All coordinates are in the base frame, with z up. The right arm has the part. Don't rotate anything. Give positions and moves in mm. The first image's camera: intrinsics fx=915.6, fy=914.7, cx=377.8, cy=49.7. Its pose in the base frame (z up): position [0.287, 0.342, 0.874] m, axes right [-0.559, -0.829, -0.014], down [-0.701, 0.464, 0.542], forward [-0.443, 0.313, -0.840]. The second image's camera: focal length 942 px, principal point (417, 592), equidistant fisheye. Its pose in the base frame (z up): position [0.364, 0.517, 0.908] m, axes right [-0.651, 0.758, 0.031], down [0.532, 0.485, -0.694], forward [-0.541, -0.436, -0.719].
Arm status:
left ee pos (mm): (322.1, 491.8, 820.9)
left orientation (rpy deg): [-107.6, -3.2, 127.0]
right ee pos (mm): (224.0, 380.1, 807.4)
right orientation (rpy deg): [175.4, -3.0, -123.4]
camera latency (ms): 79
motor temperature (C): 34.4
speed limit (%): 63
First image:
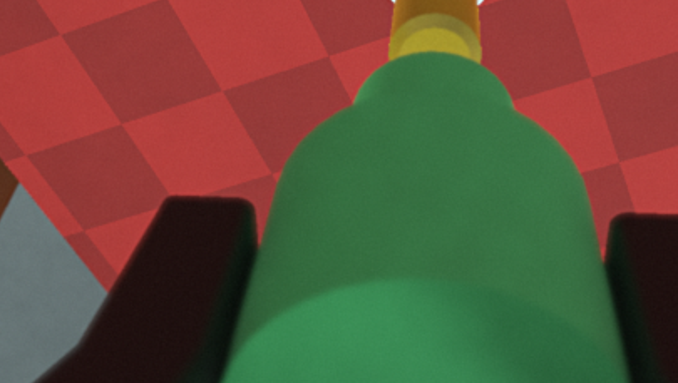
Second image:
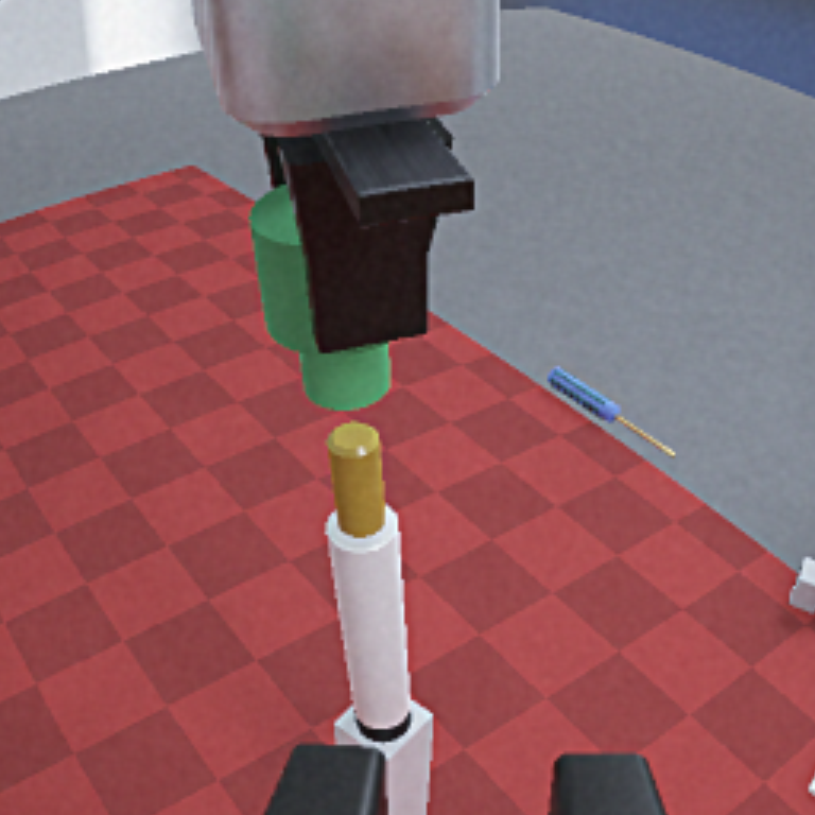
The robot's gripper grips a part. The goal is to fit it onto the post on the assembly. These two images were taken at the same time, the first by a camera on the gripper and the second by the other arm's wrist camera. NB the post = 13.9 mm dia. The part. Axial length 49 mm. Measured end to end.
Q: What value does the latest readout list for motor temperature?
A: 34.4 C
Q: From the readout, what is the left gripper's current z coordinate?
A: 820.9
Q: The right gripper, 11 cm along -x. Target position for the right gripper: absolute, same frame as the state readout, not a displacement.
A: (114.0, 380.1, 807.4)
